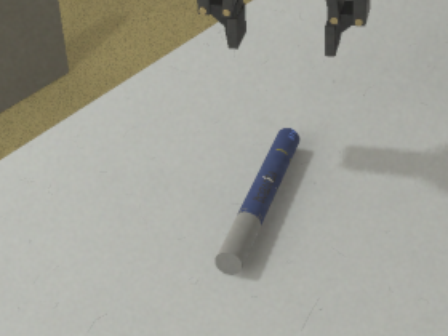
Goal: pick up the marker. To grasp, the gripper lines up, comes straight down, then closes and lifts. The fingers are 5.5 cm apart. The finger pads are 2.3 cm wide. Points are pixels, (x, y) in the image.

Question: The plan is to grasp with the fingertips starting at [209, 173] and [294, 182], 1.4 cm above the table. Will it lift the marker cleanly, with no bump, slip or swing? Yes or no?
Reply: No
